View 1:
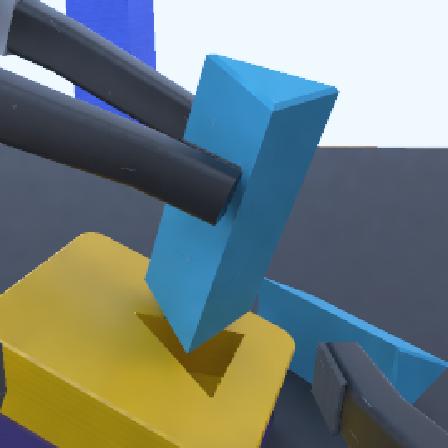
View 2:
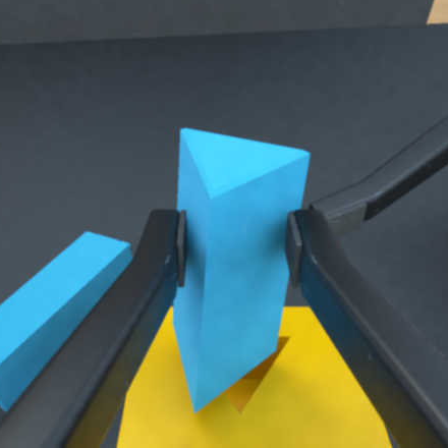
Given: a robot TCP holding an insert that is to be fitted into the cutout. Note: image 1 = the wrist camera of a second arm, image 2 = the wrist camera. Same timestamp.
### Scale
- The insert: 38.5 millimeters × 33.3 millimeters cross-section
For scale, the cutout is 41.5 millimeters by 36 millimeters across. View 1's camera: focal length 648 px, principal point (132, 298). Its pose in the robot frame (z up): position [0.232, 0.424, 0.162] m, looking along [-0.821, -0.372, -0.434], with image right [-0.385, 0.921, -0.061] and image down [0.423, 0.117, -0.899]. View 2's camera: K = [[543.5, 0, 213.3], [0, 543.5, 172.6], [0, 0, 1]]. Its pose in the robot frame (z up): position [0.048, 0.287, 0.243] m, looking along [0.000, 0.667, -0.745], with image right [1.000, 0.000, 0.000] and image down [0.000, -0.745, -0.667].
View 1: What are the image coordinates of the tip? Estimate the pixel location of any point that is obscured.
(193, 315)
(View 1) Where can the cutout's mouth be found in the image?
(197, 346)
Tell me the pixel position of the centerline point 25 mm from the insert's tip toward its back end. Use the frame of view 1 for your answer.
(214, 254)
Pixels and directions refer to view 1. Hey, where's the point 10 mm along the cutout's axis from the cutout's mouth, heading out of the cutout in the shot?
(208, 323)
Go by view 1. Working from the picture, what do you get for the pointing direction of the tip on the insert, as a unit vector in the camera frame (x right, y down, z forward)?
[-0.21, 0.78, 0.58]
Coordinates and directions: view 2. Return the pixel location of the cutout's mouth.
(237, 359)
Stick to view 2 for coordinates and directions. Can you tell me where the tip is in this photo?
(214, 362)
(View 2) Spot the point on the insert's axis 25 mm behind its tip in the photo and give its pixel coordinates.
(219, 307)
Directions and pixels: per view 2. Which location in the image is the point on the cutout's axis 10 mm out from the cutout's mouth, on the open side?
(237, 337)
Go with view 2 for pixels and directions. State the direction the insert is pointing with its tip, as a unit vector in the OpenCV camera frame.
[-0.07, 0.87, 0.49]
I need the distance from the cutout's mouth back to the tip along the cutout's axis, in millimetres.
5
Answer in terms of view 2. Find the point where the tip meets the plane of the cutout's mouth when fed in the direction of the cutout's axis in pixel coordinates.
(214, 372)
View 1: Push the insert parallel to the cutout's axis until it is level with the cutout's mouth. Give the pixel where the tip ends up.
(188, 326)
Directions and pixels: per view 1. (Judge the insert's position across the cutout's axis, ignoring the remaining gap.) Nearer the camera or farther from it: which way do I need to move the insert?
Nearer the camera.
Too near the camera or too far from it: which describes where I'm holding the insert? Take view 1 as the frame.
Too far from it.
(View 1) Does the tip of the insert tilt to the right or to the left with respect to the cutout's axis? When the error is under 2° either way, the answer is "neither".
right
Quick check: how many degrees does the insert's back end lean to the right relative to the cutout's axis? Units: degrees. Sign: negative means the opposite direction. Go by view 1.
-5.4
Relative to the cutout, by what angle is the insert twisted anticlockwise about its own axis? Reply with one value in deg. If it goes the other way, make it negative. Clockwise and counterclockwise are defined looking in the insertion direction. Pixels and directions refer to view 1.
-16.1
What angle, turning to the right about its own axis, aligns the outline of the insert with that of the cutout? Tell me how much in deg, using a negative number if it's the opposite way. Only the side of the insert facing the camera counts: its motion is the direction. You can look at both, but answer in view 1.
16.1
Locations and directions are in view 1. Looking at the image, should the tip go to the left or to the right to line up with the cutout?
right
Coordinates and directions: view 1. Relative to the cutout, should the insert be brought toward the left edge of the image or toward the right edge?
It should be brought toward the right edge.
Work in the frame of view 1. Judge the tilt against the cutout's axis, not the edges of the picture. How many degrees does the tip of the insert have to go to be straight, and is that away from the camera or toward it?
3.5°, toward the camera
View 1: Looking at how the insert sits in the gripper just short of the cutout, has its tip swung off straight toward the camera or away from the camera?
Its tip has swung 3.5° away from the camera.
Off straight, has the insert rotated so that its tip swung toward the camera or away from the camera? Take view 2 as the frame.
Away from the camera
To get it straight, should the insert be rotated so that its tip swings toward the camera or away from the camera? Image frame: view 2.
Toward the camera
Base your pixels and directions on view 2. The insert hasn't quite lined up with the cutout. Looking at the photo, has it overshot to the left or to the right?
It has overshot to the left.
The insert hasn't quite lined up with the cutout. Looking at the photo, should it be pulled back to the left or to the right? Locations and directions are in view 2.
It should be pulled back to the right.
